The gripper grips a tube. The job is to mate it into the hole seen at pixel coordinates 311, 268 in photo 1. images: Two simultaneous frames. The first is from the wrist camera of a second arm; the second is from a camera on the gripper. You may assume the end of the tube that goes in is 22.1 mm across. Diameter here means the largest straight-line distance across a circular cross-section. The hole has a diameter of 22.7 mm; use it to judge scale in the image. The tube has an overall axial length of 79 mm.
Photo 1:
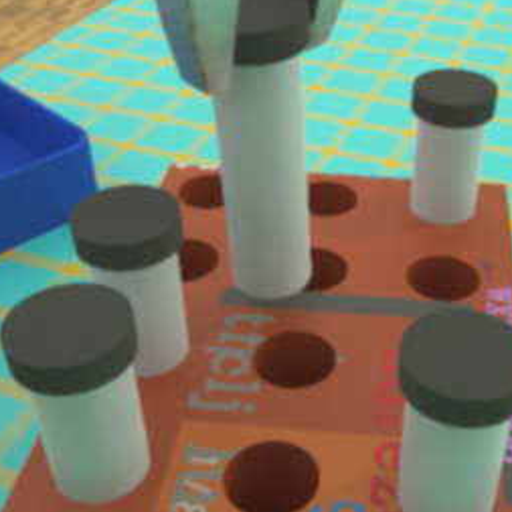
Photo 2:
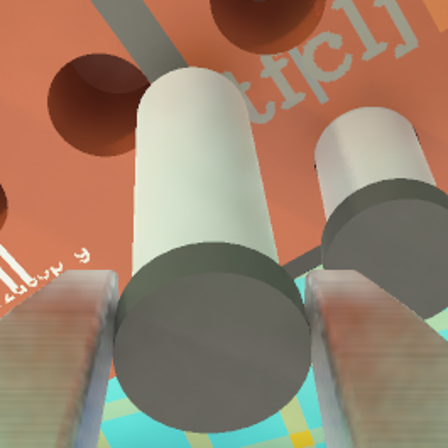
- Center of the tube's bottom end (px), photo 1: (272, 275)
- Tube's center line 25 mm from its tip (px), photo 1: (266, 203)
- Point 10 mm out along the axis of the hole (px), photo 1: (311, 242)
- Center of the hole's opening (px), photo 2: (102, 106)
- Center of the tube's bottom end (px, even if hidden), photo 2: (192, 119)
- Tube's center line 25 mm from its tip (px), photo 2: (197, 175)
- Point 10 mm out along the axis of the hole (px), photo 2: (97, 126)
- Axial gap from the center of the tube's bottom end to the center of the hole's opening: 9.1 mm
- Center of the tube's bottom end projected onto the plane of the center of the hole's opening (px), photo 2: (193, 101)
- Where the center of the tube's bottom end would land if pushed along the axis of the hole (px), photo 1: (273, 300)

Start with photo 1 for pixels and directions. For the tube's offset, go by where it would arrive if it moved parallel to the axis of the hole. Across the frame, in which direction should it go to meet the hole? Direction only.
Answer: right

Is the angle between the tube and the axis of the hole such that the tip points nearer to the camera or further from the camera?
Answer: Further

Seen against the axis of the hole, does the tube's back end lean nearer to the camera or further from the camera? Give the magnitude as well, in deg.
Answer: Nearer, 3 deg

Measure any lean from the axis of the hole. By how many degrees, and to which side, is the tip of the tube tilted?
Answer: 2° to the right

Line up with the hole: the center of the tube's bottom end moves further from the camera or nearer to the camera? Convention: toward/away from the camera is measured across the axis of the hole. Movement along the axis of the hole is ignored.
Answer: Further
